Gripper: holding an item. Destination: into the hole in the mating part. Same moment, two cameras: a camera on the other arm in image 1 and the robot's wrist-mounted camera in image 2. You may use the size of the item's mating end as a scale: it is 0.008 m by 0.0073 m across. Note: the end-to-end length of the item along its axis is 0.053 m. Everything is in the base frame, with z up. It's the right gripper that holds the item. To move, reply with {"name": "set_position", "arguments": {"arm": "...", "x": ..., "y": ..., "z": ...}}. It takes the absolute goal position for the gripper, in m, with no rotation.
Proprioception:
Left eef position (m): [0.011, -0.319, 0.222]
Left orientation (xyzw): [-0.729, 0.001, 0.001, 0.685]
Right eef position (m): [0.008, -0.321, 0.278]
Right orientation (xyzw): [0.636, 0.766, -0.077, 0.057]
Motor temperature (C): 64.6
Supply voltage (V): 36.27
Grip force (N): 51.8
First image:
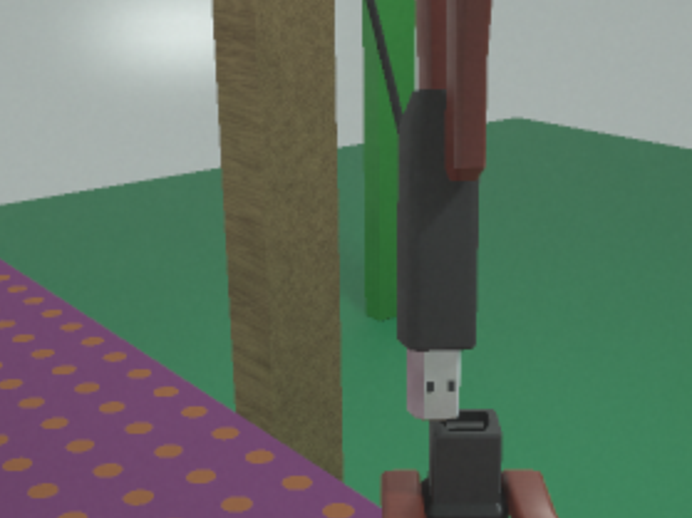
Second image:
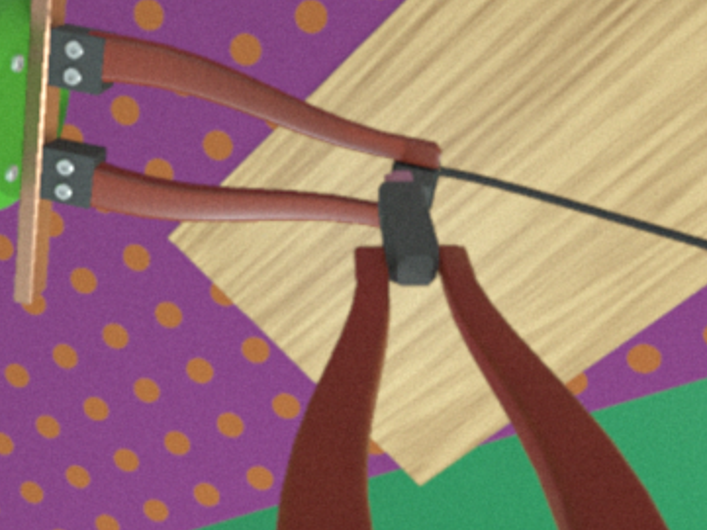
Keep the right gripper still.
{"name": "set_position", "arguments": {"arm": "right", "x": 0.008, "y": -0.321, "z": 0.278}}
